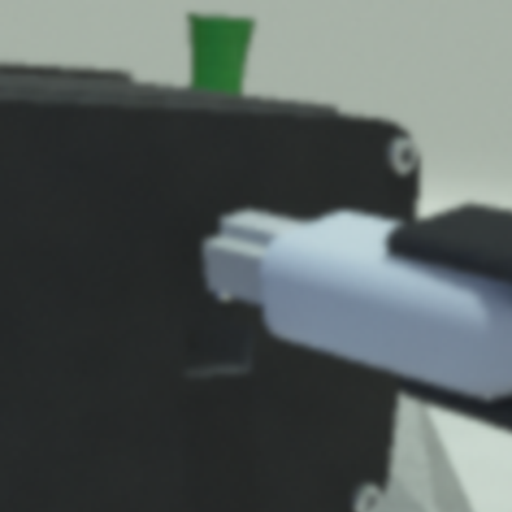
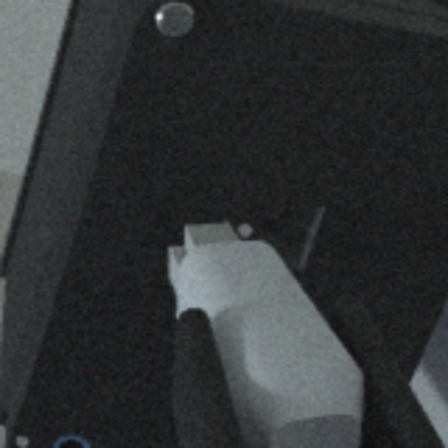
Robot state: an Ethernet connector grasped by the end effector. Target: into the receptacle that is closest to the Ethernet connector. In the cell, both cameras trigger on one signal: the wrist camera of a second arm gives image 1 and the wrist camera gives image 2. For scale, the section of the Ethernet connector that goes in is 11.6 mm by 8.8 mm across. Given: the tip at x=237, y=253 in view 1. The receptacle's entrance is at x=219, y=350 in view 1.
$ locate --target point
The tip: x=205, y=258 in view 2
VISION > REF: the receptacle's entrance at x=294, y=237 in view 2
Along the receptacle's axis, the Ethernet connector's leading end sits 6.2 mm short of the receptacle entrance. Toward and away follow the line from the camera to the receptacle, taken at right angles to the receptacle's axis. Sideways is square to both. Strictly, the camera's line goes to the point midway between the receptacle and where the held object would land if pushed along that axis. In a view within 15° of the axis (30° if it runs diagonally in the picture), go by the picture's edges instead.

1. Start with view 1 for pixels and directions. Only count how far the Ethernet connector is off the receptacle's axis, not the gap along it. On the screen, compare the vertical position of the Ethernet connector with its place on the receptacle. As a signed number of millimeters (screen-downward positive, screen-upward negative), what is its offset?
-13.7 mm
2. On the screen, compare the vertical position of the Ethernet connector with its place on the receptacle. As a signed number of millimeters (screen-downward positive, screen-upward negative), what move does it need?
+13.7 mm
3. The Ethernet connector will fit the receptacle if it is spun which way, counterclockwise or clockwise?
clockwise
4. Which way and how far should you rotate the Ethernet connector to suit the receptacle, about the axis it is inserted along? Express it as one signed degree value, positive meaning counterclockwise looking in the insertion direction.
-14°
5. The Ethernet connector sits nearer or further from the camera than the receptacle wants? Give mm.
Nearer, 7.3 mm.
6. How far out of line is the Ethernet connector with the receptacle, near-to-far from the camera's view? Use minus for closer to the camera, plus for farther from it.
-7.3 mm
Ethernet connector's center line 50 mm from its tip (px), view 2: x=297, y=437
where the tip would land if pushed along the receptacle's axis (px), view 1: x=210, y=246
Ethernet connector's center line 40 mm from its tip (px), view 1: x=458, y=310
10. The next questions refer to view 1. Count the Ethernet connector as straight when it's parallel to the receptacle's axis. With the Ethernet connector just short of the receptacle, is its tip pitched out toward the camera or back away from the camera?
Out toward the camera
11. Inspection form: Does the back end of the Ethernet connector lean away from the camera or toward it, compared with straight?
The back end leans 4° away from the camera.
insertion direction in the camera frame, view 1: [-0.55, -0.10, 0.83]
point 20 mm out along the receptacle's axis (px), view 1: x=308, y=382
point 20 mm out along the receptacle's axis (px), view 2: x=329, y=295
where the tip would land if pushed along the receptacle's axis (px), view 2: x=199, y=240
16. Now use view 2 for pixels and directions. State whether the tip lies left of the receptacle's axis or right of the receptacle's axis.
left
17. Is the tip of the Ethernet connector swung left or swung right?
It's swung left.
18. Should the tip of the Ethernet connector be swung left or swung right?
It should be swung right.
